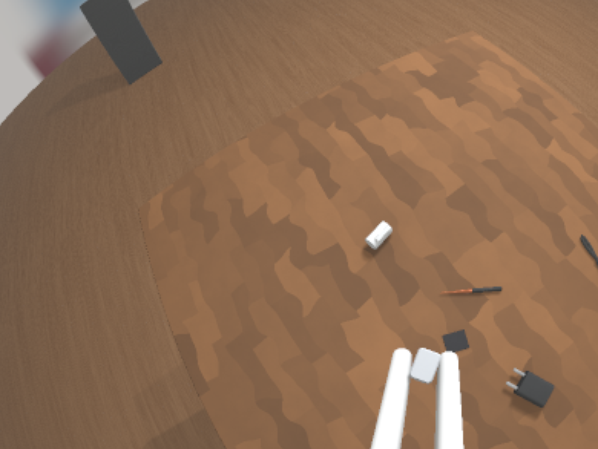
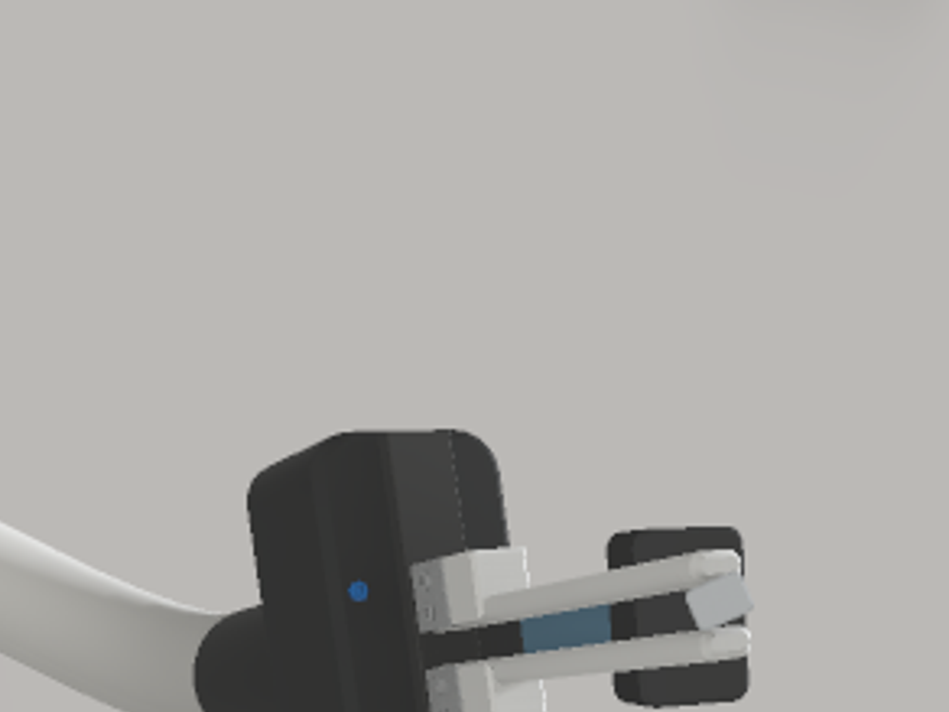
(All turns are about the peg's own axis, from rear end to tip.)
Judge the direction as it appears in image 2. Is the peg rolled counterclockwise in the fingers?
yes
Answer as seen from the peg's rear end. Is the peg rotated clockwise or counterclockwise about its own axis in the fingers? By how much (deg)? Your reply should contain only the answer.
16 deg clockwise
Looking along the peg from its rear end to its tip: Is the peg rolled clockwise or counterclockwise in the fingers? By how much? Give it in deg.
16 deg clockwise
